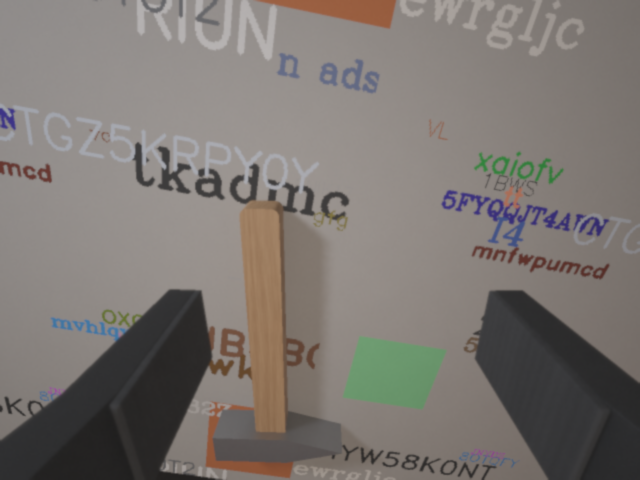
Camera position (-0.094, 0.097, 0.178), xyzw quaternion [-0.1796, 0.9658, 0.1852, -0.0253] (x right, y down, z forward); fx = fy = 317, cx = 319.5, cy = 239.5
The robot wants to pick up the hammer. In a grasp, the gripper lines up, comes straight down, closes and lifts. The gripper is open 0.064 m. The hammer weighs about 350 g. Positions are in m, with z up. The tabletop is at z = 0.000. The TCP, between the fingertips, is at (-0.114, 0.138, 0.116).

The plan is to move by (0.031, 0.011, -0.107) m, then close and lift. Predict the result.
It swings in the fingers, since they grip too far from its center of mass.

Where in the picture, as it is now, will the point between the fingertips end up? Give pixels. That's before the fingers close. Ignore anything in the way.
(272, 203)

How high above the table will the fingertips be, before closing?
0.009 m
